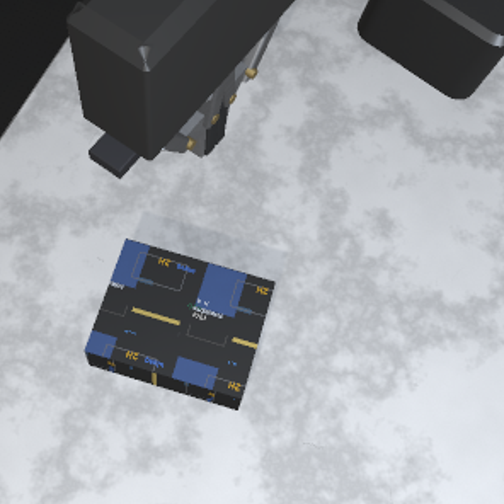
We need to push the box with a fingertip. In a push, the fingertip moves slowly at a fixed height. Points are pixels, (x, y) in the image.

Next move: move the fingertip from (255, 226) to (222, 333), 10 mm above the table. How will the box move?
It slides, and turns clockwise by about 40° (seen from above).
